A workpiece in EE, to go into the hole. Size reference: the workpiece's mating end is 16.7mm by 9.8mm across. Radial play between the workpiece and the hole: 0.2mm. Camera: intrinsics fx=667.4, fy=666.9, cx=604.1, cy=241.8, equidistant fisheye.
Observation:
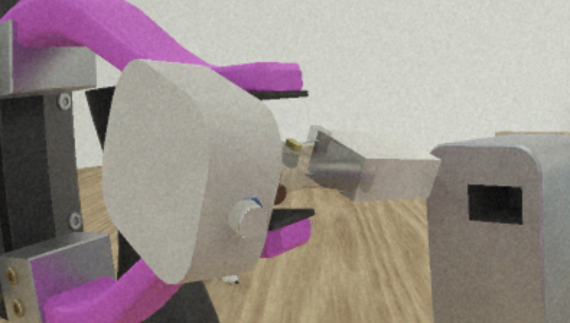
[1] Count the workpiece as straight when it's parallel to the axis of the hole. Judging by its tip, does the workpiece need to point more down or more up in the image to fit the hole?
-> up
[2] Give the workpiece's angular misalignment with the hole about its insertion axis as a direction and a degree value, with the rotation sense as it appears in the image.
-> clockwise 21.7 deg
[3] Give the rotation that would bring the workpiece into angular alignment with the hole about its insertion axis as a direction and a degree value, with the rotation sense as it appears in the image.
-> anticlockwise 21.7 deg
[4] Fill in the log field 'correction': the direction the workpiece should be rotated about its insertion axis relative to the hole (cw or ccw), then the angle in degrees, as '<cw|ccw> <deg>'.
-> ccw 21.7
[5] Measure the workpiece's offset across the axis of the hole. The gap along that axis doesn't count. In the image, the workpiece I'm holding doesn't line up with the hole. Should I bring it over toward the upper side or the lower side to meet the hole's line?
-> lower
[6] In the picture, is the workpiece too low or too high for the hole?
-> It's too high in the picture.
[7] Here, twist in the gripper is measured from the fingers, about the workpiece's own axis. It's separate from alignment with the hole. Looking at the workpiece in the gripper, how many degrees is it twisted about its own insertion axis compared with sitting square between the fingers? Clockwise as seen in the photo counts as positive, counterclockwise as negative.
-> 21.6°
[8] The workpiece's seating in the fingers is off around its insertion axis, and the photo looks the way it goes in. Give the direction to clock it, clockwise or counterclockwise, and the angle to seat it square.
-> counterclockwise, 21.6°
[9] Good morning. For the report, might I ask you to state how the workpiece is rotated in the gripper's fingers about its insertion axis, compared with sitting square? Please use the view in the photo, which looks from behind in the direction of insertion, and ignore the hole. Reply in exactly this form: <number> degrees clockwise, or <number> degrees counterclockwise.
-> 21.6 degrees clockwise
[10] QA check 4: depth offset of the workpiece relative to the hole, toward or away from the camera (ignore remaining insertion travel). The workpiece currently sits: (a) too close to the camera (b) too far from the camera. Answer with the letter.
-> b
